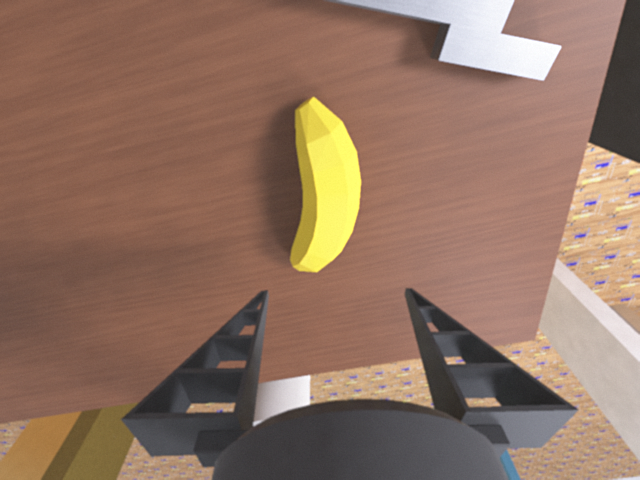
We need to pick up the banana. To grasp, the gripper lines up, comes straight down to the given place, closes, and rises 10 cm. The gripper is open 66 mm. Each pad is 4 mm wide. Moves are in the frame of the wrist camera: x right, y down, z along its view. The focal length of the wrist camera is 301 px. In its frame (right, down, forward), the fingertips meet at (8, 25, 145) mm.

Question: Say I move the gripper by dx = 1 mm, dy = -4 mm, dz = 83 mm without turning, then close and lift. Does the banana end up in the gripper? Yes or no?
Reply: No

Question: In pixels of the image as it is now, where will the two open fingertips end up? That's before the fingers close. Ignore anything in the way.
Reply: (287, 268) and (374, 267)

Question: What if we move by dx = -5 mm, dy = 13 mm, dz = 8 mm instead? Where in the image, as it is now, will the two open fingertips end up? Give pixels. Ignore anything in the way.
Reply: (262, 315) and (391, 313)

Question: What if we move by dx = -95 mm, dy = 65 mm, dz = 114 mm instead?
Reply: (180, 344) and (257, 343)
